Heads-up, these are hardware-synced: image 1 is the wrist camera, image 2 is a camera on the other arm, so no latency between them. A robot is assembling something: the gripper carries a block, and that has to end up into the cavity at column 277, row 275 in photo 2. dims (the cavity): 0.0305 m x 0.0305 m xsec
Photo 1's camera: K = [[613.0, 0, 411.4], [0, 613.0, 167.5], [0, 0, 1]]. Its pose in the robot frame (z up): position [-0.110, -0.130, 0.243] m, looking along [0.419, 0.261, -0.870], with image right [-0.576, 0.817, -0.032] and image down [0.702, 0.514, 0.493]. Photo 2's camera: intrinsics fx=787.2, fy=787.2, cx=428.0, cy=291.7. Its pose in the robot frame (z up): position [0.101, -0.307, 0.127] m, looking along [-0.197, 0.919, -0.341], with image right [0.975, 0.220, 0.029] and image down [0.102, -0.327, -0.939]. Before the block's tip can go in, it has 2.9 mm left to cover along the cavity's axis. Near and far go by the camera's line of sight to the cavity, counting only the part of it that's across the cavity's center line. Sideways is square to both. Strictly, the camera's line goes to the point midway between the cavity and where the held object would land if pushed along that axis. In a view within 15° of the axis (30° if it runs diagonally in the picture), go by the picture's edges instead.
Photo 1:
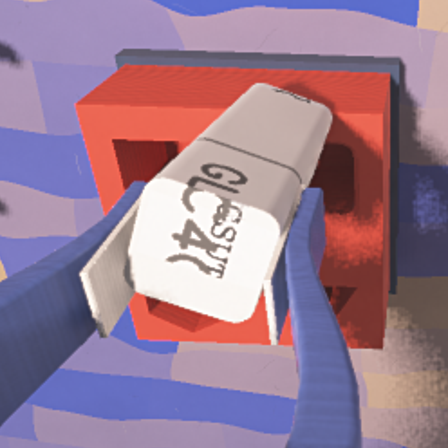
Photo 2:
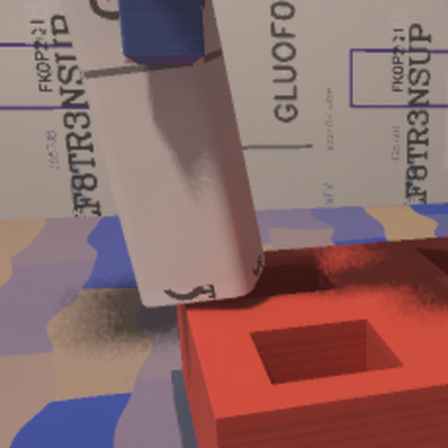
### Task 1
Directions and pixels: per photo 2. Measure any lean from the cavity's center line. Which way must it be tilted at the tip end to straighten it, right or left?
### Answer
left
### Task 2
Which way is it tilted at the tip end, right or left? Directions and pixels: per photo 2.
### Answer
right
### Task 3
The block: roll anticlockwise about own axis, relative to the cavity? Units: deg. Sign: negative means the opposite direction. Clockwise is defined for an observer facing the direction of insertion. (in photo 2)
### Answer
-19
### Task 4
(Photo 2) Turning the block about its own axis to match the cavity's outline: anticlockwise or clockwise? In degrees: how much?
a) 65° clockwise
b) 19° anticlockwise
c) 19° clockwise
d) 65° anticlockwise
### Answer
b
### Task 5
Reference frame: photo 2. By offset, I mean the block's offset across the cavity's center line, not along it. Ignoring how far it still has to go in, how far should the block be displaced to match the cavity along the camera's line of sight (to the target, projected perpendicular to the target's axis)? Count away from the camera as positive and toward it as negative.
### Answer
+11.7 mm
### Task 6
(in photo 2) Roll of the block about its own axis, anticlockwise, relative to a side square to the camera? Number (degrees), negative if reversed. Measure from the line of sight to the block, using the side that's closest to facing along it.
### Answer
-17
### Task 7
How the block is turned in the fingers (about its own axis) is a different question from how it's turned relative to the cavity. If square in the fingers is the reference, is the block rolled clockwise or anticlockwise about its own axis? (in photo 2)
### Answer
Clockwise
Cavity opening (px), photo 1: (312,182)
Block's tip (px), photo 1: (282,132)
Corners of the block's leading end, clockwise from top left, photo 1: (252,78), (336,109), (310,183), (229,155)
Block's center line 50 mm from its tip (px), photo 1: (243,189)
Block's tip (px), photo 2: (207,282)
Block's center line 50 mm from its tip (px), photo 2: (164,101)
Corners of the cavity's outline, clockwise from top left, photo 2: (219,264), (315,256), (340,286), (233,297)
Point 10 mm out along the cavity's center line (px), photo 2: (276,243)
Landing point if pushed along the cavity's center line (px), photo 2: (207,291)
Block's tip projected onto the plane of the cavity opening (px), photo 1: (283,129)
